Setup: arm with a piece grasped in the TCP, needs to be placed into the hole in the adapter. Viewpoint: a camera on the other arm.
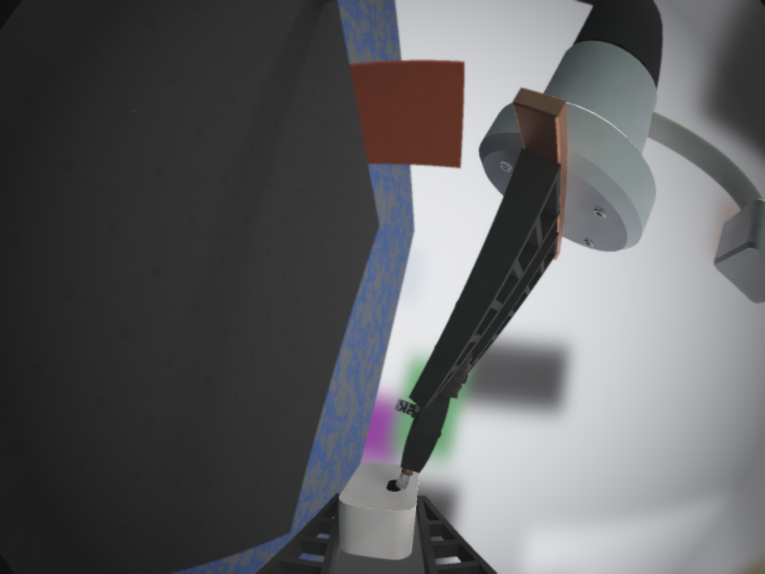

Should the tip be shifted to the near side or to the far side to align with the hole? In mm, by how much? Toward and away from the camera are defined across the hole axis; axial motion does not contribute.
0.4 mm to the near side
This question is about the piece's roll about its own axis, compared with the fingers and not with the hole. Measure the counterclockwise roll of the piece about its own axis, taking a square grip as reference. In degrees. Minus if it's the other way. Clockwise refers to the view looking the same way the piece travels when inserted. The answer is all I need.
23
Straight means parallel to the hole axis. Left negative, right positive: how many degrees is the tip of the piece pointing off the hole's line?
-17°
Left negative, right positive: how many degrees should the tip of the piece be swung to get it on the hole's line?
17°
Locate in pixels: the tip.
(401, 483)
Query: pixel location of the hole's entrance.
(394, 485)
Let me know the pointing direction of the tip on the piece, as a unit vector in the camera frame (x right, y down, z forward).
[-0.34, 0.93, -0.16]
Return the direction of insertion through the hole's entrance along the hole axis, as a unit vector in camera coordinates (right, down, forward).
[-0.05, 0.98, -0.20]
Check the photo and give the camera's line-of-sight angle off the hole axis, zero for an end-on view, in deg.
64
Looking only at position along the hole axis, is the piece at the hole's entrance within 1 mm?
yes
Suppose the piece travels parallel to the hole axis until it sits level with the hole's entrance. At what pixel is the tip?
(401, 485)
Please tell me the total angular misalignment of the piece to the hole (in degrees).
17
